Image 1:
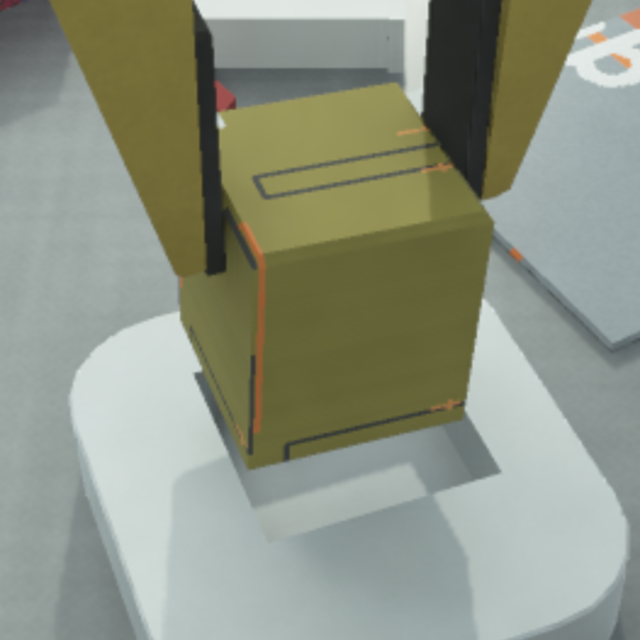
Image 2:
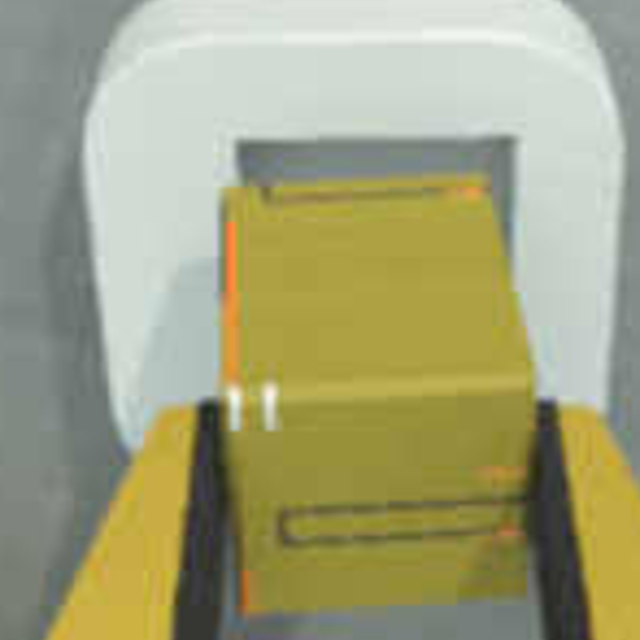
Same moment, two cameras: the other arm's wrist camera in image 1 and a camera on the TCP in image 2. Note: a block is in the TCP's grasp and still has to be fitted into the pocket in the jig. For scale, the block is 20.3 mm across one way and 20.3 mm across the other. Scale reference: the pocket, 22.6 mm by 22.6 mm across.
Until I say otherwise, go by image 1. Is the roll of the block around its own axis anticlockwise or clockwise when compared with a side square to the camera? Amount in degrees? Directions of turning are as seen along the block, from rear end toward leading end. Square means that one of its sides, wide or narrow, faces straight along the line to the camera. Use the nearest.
anticlockwise, 23 degrees
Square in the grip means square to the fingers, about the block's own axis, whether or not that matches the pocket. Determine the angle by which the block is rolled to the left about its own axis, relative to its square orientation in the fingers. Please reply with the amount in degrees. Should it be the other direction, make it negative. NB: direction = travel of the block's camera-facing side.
0
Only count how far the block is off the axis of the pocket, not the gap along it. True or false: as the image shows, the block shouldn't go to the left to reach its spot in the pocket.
True
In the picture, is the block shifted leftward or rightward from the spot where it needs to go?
It's shifted leftward.
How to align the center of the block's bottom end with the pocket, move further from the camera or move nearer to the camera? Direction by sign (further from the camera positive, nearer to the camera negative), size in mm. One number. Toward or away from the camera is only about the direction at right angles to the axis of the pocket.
-0.8
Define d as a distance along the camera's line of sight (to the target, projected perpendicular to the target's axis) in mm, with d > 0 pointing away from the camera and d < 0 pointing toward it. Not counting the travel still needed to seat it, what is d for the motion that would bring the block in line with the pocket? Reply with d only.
-0.8
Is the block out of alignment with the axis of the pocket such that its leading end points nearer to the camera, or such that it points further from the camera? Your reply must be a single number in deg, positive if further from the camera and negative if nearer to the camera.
-1
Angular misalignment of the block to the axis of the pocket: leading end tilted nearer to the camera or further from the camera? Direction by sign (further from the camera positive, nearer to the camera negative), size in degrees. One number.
-1
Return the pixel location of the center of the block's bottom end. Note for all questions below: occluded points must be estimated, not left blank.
(317, 374)
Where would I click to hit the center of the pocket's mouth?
(342, 421)
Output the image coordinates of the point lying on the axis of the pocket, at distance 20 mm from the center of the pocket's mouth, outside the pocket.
(340, 261)
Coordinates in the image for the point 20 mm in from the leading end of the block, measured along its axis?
(328, 201)
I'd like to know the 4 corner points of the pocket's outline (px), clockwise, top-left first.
(192, 373), (407, 314), (502, 472), (267, 543)
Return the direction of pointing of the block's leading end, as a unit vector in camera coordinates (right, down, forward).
[-0.05, 0.72, 0.70]
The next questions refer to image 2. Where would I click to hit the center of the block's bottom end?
(354, 279)
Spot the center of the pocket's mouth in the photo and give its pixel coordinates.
(377, 251)
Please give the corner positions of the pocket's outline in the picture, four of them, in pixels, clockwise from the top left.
(234, 139), (517, 135), (510, 357), (248, 358)
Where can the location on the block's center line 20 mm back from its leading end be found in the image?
(376, 462)
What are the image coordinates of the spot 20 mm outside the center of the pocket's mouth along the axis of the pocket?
(380, 421)
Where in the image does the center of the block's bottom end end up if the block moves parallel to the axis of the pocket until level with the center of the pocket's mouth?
(354, 237)
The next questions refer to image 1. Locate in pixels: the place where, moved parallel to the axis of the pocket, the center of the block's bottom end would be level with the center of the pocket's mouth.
(318, 415)
